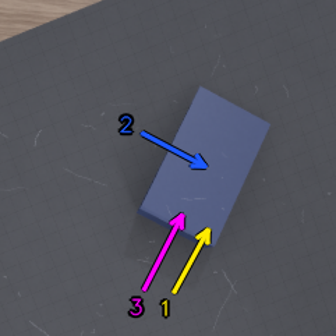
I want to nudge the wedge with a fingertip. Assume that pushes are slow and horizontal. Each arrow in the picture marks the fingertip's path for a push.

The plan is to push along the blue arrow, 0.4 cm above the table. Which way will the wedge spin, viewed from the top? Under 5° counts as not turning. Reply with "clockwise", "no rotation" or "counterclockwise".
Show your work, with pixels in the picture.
The push goes from [142, 133] to [204, 166].
In the picture, it goes mostly right.
The center of mass is at [196, 183].
The push's line passes above the center of mass.
Pushing right, above the center of mass, turns it clockwise.
Answer: clockwise
